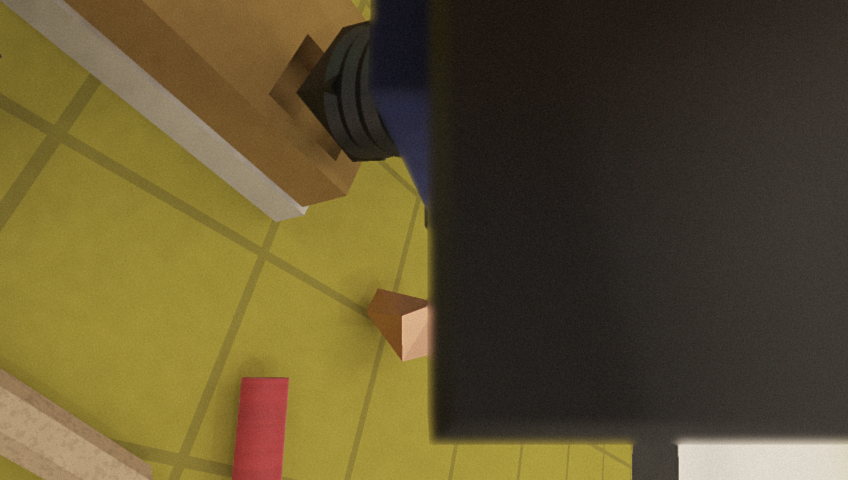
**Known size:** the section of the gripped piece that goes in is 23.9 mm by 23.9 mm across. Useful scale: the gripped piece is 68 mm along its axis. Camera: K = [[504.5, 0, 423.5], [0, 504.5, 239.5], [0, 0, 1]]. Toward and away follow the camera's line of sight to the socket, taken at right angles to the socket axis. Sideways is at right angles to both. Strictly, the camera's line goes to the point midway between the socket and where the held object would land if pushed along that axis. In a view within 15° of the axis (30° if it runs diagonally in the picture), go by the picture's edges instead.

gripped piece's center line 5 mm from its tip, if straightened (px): (358, 90)
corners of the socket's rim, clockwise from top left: (307, 33), (365, 101), (335, 161), (268, 94)

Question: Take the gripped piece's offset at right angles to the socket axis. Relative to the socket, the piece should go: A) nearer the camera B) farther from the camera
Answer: B

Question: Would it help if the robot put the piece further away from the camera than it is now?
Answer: Yes
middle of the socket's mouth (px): (321, 97)

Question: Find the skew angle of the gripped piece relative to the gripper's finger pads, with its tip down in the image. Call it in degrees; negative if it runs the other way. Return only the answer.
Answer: -10
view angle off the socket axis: 46°
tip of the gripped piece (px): (344, 96)
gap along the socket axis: 0.009 m
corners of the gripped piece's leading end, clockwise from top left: (339, 31), (384, 99), (349, 158), (295, 92)
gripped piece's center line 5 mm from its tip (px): (358, 94)

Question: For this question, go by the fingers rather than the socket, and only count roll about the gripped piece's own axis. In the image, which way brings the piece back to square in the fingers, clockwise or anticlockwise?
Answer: anticlockwise

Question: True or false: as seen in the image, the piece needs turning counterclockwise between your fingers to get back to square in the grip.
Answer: True

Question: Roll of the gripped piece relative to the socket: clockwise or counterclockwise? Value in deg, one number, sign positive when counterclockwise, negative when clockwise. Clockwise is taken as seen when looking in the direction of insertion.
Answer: 0
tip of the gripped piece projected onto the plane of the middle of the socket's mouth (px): (321, 106)

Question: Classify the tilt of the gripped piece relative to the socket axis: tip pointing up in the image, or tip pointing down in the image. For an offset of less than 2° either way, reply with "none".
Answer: up

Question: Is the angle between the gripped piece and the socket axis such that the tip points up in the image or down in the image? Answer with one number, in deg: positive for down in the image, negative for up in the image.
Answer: -10
